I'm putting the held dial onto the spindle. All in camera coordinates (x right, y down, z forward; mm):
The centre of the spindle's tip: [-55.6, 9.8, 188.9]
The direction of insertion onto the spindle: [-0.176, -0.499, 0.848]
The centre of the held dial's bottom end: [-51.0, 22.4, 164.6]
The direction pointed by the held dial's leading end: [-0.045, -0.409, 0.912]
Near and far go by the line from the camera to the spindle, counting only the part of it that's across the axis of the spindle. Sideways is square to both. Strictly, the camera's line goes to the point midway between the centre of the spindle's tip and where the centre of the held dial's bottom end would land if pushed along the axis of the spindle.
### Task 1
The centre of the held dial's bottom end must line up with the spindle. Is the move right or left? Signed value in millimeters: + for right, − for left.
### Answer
+1
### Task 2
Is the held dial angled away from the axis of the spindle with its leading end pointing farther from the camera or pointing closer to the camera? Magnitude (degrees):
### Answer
4.3° farther
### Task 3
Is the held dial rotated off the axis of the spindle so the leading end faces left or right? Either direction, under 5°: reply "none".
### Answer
Right
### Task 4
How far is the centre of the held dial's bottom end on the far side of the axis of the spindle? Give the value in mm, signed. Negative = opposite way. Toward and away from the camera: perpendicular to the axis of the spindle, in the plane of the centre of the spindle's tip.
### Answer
-1
